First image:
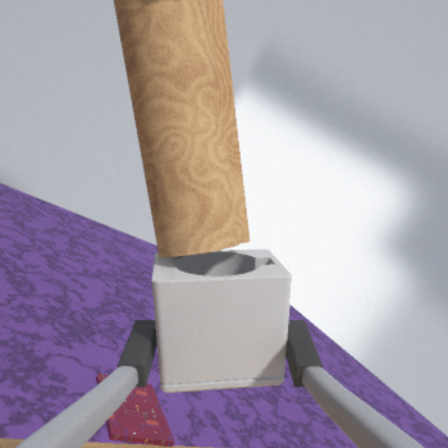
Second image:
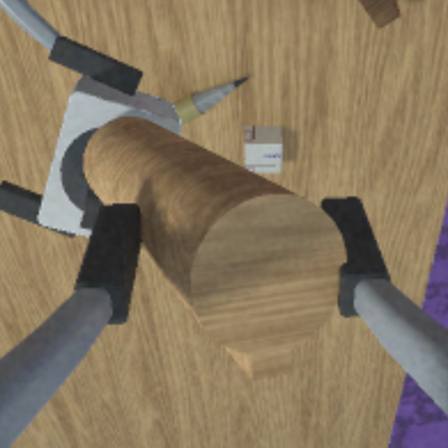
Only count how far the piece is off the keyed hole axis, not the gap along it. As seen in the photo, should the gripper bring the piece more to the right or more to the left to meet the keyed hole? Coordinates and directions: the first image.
It should bring it more to the right.
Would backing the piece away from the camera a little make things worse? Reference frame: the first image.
Yes
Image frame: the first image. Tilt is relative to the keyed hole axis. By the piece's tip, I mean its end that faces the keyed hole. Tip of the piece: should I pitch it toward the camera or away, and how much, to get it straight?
Away, 10°
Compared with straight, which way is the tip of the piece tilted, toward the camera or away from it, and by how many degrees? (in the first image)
Toward the camera, 10°
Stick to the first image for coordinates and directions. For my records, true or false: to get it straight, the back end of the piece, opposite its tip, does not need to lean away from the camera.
True
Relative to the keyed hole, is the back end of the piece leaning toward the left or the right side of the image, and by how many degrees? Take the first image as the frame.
Toward the left side, 7 degrees
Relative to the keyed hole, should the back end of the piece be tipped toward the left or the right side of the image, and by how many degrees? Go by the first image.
Toward the right side, 7 degrees
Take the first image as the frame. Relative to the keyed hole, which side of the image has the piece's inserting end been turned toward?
Right
